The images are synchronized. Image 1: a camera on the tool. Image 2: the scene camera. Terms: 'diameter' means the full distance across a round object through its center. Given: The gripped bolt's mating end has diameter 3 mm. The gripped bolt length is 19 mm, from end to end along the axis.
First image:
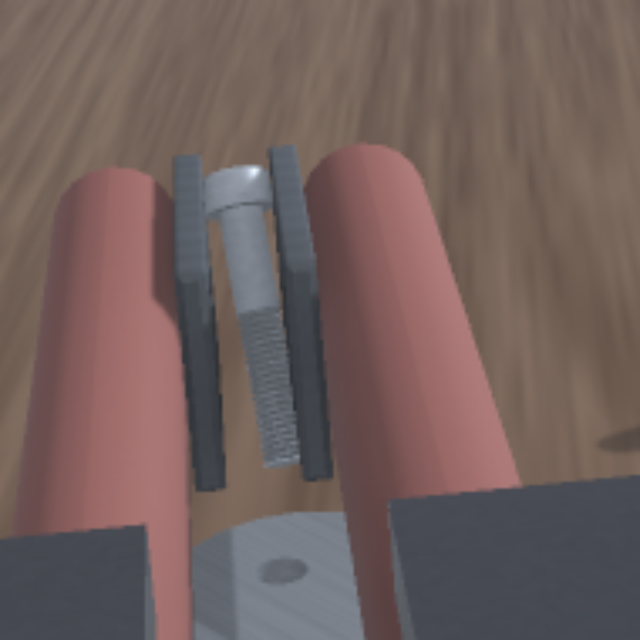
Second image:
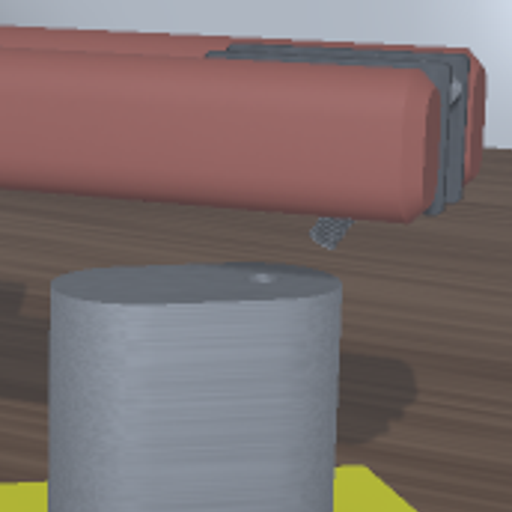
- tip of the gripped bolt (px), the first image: x=286, y=463
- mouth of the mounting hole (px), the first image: x=281, y=570
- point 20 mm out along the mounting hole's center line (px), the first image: x=253, y=265
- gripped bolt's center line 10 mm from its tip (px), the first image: x=258, y=309
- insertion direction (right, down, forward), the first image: [0.08, 0.97, 0.22]
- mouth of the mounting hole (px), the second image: x=263, y=278
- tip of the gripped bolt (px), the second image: x=321, y=241
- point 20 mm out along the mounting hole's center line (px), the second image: x=270, y=69
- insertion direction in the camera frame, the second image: [0.01, 0.97, 0.24]
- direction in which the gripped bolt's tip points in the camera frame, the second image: [-0.50, 0.78, 0.38]
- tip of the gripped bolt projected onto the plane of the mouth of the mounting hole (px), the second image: x=319, y=286
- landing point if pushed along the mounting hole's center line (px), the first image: x=292, y=526
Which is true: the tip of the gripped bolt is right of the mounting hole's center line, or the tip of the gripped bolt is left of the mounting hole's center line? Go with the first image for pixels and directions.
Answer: right
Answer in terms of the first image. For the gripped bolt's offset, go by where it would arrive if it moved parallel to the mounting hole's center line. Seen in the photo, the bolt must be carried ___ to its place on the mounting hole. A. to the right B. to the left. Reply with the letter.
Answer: B
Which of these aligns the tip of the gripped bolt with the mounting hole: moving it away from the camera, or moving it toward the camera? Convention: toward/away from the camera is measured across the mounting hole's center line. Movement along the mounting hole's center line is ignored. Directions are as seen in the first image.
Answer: toward
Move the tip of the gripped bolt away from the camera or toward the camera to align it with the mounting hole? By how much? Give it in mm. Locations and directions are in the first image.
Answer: toward, 5.8 mm
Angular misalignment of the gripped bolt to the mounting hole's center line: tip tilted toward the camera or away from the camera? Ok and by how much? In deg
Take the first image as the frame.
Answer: toward, 31.9 degrees
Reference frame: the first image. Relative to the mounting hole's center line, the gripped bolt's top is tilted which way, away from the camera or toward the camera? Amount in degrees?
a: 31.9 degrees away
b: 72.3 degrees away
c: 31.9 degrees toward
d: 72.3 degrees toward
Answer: a
